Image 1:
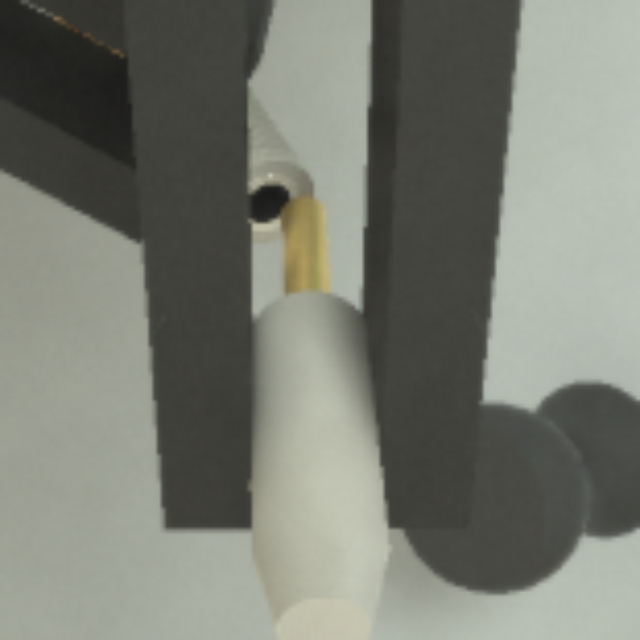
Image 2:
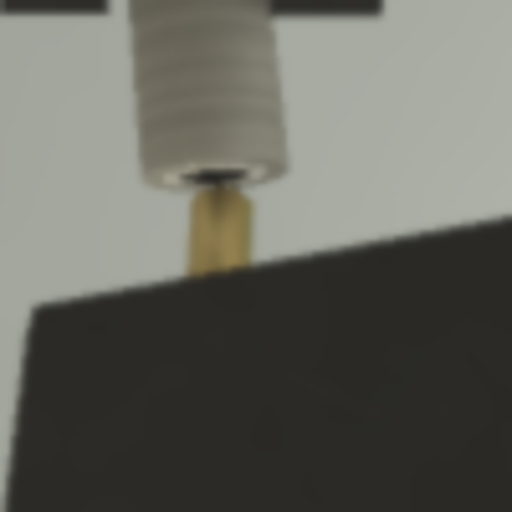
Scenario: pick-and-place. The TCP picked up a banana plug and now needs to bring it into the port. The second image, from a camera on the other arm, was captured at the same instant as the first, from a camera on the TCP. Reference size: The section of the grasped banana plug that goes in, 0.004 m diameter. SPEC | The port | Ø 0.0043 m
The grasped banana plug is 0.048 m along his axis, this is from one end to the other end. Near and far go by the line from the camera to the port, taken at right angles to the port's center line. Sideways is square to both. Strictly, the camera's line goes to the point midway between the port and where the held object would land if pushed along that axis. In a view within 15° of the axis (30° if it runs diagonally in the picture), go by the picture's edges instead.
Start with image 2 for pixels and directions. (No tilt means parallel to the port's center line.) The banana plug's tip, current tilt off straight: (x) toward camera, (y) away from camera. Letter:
y
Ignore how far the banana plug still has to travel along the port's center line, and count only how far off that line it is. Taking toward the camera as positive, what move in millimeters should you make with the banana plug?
3.4 mm
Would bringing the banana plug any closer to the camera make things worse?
No
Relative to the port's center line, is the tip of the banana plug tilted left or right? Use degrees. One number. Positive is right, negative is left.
+8
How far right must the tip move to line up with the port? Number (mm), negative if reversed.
-0.4
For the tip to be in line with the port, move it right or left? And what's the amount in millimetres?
0.4 mm left
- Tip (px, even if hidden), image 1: (303, 210)
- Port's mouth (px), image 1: (267, 203)
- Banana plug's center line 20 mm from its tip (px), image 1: (310, 353)
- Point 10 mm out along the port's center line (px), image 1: (308, 267)
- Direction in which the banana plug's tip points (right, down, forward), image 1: [0.02, -0.61, 0.79]
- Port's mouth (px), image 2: (215, 175)
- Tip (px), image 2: (223, 196)
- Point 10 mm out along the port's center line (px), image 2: (230, 347)
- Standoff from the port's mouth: 0.6 mm
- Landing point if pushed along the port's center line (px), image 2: (222, 186)
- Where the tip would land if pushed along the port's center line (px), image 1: (300, 206)
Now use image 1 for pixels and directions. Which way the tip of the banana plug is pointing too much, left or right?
It points too much to the right.
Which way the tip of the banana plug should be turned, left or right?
It should be turned to the left.
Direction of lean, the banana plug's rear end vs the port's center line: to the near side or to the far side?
Near side
